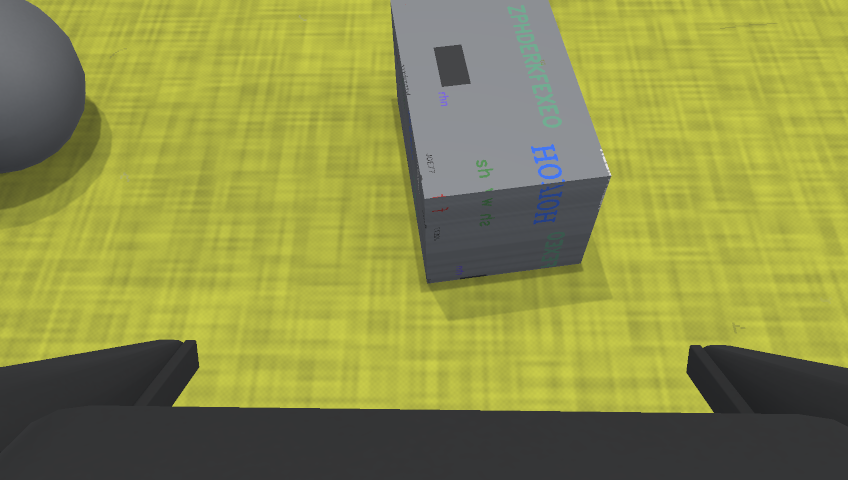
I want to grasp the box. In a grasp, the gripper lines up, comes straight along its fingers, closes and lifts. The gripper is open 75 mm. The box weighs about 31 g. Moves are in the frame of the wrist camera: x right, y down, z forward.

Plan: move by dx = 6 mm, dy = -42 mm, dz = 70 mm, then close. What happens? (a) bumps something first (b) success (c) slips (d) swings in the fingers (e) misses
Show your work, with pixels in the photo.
Open fingertips: (309, 146) and (603, 147)
Their height above the table: 32 mm
Way in: clear.
The fingers overlap it by 16 mm from their tips.
Width at the pads: 43 mm
Once gripped, the pads press on it head-on.
Weight: about 31 g
Center of mass: (485, 131)
The pads can hold that.
Answer: b
